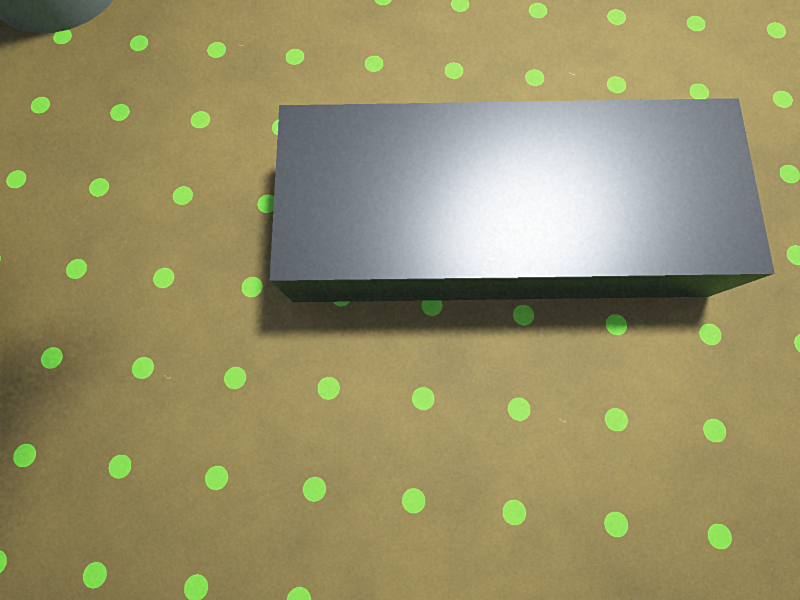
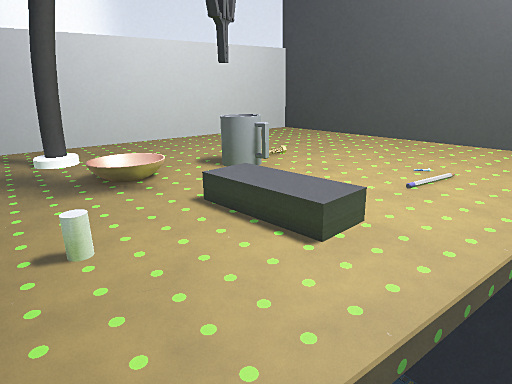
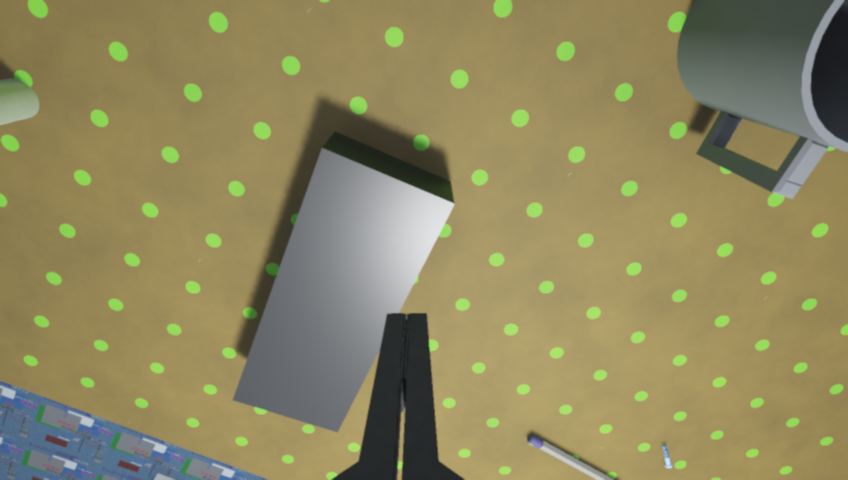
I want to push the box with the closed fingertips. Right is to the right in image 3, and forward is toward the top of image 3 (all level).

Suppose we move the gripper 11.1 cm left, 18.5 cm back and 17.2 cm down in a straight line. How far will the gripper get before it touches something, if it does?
About 24.3 cm
